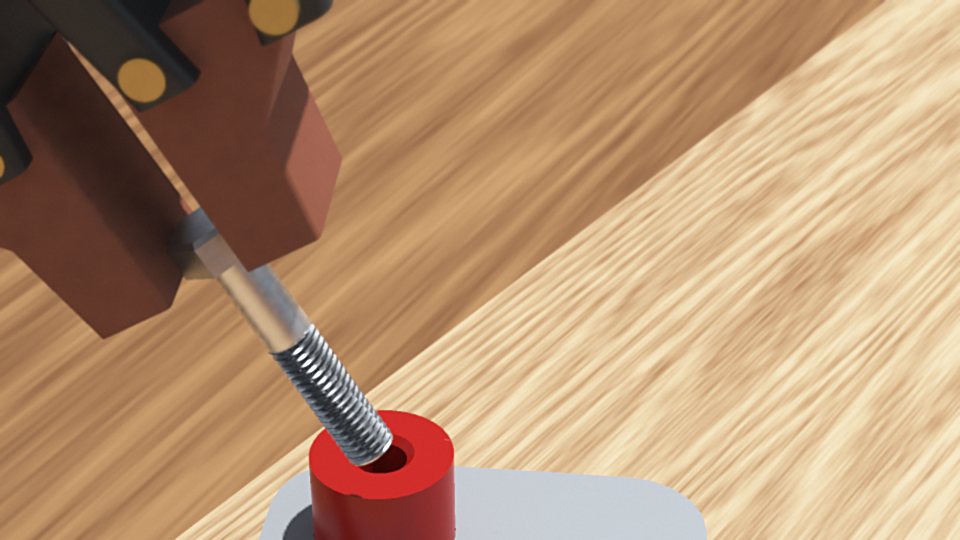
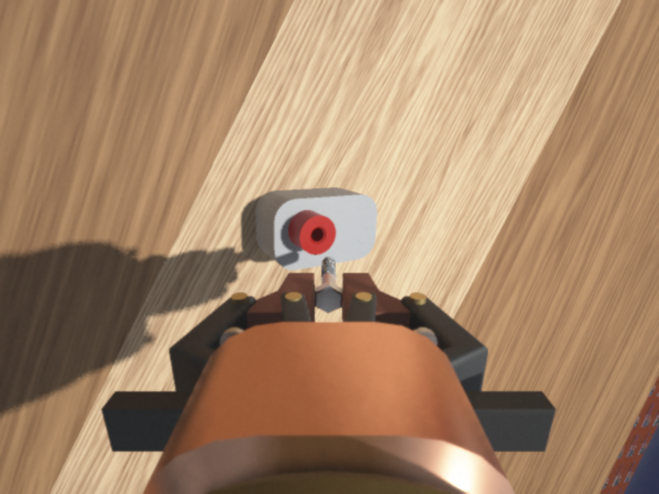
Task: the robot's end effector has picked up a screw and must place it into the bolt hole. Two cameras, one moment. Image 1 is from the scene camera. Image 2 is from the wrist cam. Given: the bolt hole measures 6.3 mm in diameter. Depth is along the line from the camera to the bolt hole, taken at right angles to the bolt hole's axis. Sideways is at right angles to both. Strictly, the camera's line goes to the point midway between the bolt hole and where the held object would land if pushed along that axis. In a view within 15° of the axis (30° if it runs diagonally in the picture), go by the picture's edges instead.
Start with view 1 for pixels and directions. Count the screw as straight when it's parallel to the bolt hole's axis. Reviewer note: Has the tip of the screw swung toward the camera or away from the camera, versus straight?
The tip has swung 4° toward the camera.

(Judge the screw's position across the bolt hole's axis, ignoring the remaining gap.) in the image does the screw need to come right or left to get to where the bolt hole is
right

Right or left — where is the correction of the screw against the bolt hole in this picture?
Right

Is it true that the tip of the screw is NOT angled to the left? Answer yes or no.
yes

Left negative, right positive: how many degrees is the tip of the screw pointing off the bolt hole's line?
29°

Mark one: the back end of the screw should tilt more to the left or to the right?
right

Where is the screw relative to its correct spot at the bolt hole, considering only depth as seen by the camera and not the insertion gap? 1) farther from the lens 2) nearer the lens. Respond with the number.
2

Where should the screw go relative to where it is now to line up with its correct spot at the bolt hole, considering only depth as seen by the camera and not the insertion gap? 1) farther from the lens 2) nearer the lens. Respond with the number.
1

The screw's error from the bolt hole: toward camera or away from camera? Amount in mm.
Toward camera, 10.0 mm.
